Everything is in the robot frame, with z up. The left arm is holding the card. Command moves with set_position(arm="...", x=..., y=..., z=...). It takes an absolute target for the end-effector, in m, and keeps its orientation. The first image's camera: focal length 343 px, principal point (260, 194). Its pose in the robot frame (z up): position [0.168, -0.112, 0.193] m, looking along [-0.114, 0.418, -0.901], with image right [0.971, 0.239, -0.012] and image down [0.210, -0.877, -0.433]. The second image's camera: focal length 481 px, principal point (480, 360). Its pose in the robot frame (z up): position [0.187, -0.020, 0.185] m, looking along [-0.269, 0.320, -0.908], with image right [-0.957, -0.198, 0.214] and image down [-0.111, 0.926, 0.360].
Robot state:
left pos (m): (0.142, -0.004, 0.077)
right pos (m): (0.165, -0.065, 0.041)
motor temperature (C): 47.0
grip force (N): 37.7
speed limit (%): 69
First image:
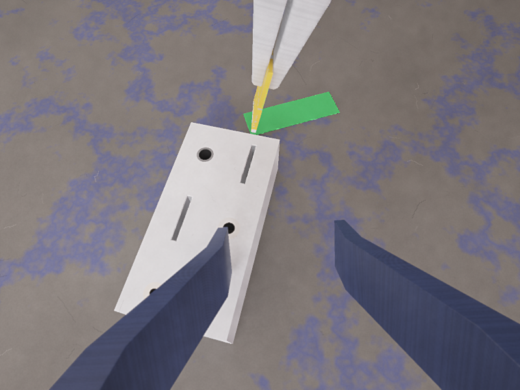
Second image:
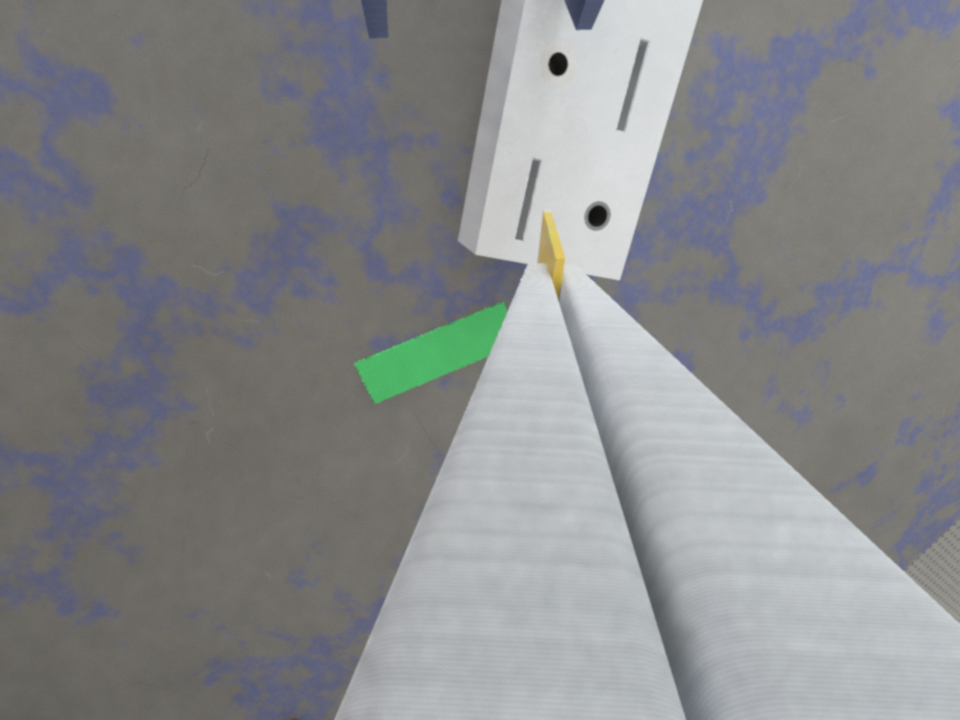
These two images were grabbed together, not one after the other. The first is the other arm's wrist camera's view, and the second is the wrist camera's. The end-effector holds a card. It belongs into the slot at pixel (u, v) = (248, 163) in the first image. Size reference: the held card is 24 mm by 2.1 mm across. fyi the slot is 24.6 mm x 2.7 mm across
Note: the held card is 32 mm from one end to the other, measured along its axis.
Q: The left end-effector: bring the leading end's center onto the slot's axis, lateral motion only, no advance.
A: set_position(arm="left", x=0.141, y=-0.017, z=0.077)

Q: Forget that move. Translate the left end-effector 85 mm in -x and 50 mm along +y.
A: set_position(arm="left", x=0.057, y=0.046, z=0.077)
